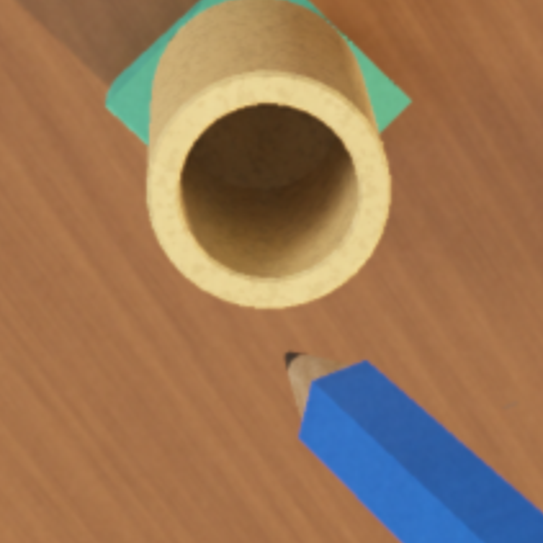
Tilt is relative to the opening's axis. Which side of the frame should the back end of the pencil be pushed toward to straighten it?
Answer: Left
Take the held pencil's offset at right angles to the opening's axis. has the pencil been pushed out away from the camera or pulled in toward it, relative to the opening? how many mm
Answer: pushed out away from the camera, 10.3 mm
